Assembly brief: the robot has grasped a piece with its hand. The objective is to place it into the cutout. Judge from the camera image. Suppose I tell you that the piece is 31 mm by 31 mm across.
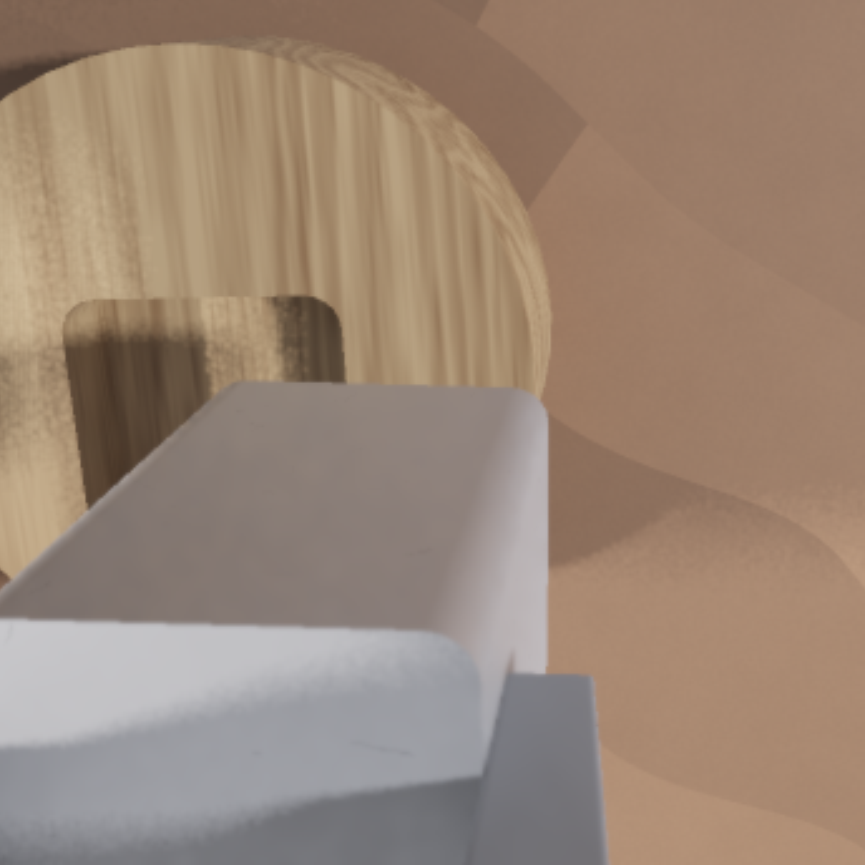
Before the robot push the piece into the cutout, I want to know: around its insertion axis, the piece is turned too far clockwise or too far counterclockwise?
Too far clockwise

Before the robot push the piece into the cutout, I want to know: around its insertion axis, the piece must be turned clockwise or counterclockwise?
Counterclockwise

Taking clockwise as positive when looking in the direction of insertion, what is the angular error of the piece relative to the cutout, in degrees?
3°

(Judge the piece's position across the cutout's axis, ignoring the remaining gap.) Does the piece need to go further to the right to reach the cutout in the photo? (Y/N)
N
